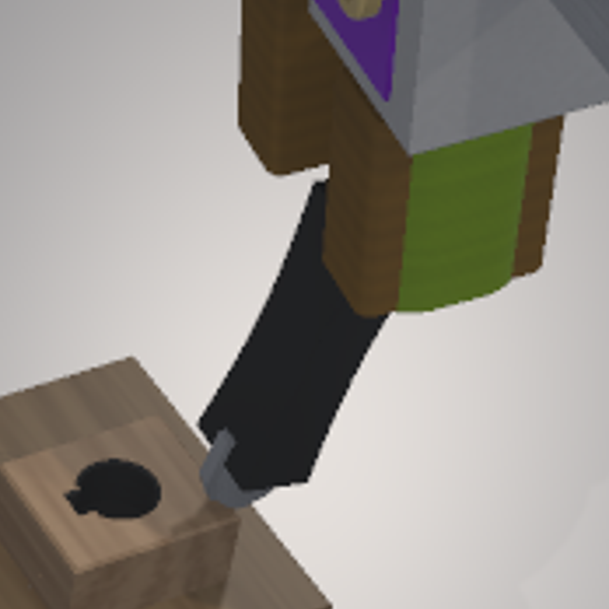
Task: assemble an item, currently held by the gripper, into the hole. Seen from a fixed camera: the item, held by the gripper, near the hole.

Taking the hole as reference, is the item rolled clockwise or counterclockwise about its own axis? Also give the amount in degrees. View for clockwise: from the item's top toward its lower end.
2 degrees clockwise
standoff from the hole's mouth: 1 mm
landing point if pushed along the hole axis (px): [230, 497]
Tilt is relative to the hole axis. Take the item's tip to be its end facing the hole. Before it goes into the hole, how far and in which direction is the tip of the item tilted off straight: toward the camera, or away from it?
4° toward the camera
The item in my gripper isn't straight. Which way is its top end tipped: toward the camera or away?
Away from the camera.
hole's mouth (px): [118, 489]
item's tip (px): [231, 493]
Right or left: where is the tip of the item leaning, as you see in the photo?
left
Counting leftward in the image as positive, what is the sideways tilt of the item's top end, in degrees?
-11°
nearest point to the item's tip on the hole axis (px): [119, 485]
